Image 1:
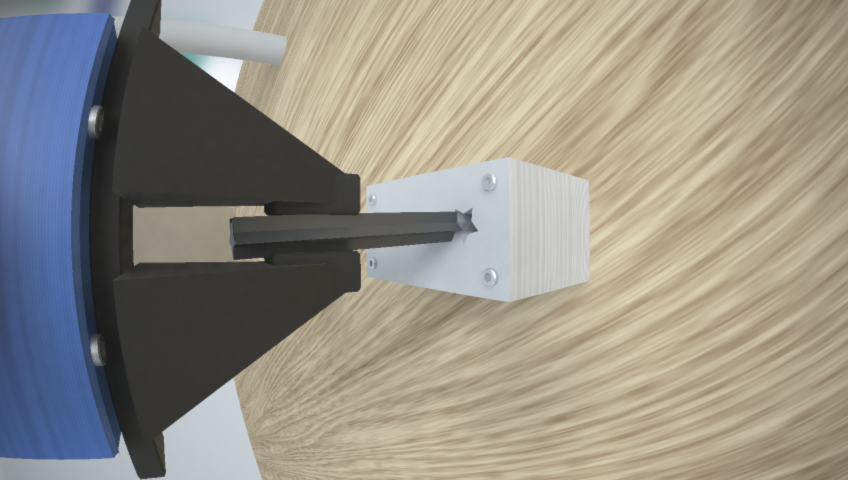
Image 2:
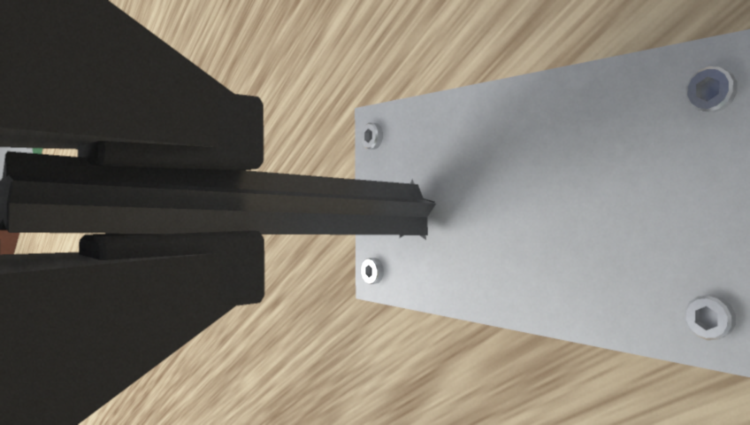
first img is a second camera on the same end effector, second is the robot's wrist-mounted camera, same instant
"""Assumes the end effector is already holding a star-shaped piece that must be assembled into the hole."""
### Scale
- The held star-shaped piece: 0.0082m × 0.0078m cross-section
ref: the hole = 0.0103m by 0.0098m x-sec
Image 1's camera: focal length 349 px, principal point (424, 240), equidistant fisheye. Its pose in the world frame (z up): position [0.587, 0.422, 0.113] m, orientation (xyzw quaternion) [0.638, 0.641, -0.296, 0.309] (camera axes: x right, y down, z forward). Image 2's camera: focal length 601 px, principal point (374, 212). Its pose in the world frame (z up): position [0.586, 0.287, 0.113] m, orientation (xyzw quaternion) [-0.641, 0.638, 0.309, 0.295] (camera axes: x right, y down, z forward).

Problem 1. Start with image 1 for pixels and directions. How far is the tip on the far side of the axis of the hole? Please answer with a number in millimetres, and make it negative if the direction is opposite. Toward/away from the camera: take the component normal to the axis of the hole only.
2.9
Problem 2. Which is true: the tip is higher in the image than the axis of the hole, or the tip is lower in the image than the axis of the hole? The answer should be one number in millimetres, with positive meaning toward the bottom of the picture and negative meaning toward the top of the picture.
0.2
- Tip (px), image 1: (451, 225)
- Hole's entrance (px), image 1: (463, 224)
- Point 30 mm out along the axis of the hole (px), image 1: (362, 223)
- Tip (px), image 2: (418, 212)
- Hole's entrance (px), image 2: (412, 212)
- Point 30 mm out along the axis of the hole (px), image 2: (242, 215)
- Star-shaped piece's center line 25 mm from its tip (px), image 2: (277, 206)
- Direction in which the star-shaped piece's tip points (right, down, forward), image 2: [0.77, 0.03, 0.64]
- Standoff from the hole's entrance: 1.5 mm
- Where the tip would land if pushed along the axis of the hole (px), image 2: (425, 212)
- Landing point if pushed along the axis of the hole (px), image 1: (455, 225)
